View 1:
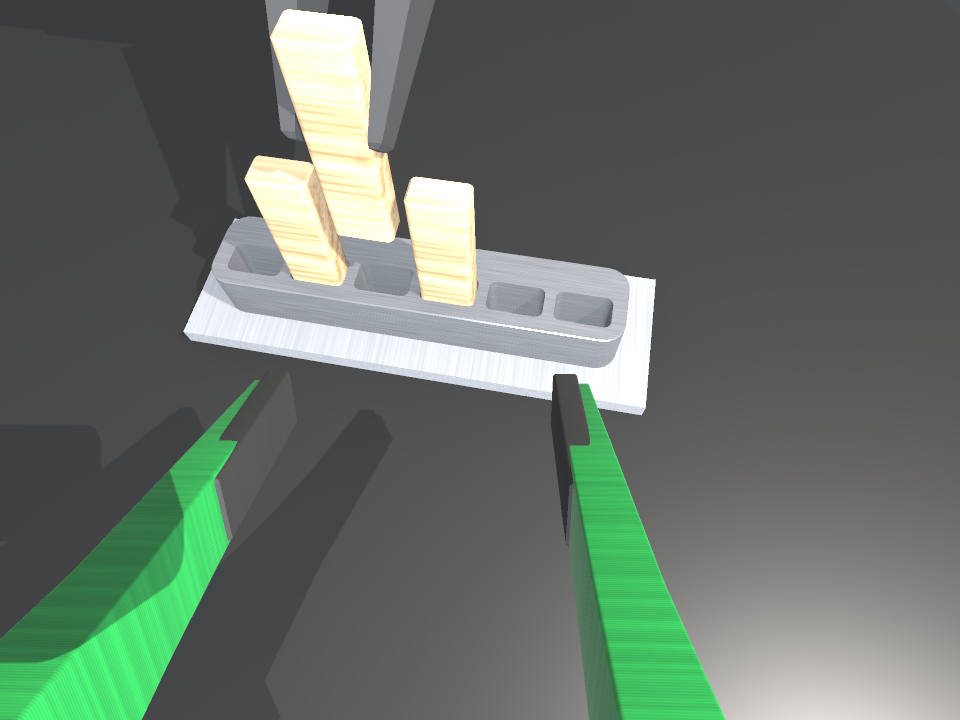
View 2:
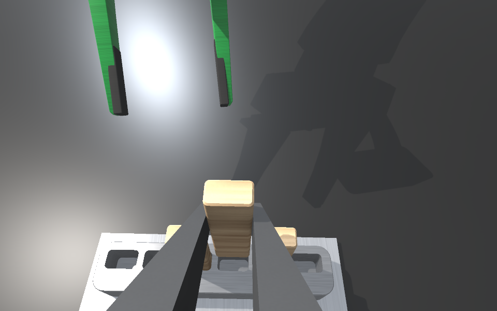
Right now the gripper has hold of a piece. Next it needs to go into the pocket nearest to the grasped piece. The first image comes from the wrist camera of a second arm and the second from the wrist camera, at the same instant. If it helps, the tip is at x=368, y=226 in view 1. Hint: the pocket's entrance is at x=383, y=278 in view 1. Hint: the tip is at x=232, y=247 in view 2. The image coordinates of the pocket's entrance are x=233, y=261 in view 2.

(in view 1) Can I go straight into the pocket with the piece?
Yes. It's lined up and straight, so slide it straight in.
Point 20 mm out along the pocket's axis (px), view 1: x=374, y=244
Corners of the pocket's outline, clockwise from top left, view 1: x=361, y=261, x=414, y=269, x=406, y=297, x=352, y=288
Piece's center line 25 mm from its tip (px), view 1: x=353, y=169
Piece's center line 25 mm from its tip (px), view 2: x=231, y=232
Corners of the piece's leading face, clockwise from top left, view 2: x=218, y=239, x=248, y=239, x=248, y=256, x=217, y=255
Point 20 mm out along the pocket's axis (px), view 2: x=232, y=252
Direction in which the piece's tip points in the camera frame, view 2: [-0.02, 0.56, 0.83]
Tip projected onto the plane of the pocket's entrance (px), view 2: x=233, y=261
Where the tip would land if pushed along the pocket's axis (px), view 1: x=382, y=279
